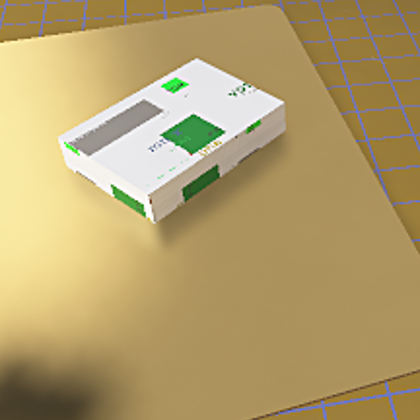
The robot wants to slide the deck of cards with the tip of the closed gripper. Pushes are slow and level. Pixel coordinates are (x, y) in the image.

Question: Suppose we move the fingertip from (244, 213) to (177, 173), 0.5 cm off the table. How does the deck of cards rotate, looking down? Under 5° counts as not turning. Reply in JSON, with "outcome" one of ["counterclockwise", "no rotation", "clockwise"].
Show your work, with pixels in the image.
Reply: In the image, it goes mostly left.
The center of mass is at (177, 133). Projected to the push's height, it's at (178, 139).
The push's line passes below the center of mass.
Pushing left, below the center of mass, turns it clockwise.
Answer: {"outcome": "clockwise"}
